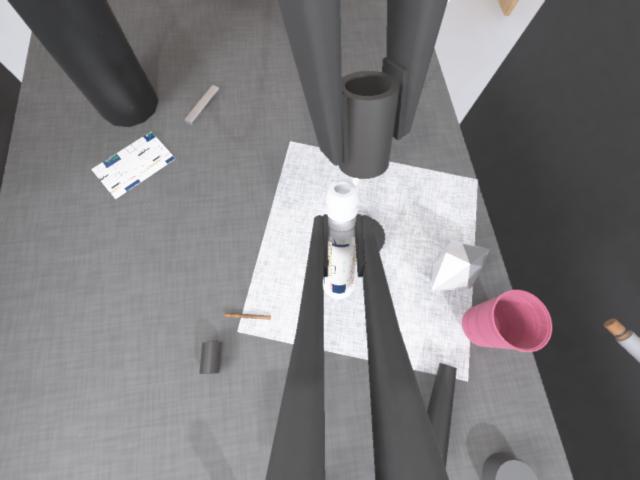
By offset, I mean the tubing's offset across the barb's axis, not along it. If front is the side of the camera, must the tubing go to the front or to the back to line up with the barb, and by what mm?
To the front, 3 mm.

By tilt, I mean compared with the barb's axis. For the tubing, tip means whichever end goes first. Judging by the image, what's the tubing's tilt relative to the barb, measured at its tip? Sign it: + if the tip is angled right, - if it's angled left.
2°

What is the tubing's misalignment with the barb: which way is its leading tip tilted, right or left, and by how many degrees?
Right, 2 degrees

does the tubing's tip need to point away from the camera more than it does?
yes

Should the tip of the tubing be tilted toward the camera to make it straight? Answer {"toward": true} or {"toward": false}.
{"toward": false}

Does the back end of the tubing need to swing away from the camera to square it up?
No

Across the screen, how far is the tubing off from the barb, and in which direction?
7 mm to the right

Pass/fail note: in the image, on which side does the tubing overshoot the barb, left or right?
Right

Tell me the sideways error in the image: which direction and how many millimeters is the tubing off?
Right, 7 mm
